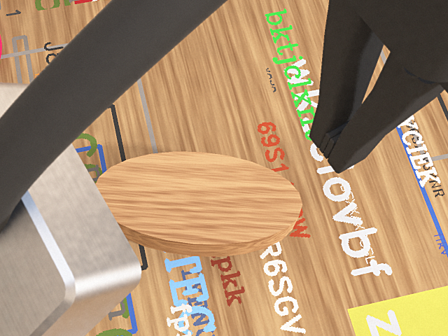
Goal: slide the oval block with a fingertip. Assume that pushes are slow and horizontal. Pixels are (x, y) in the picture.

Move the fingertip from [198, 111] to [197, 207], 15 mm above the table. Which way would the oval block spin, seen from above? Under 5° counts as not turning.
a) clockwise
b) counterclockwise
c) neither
c
